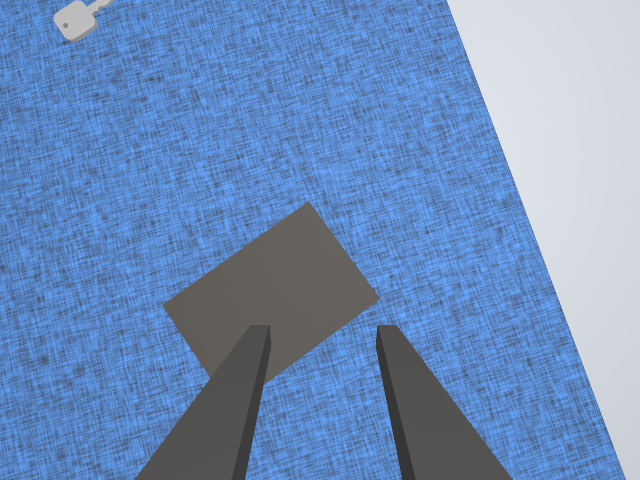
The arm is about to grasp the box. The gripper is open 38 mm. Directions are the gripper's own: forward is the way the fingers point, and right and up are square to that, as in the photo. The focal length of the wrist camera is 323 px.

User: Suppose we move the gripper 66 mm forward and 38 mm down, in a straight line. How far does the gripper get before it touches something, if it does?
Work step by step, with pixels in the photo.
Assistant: Path of the gripper's tip: [323, 334] to [323, 309]
Height above the table: 110 mm to 34 mm
After 44 mm, a finger hits the box at [276, 324].
Answer: About 44 mm

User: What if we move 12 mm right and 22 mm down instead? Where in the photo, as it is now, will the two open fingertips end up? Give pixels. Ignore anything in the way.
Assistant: [306, 379] and [404, 380]

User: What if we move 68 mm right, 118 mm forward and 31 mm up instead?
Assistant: [399, 173] and [458, 173]
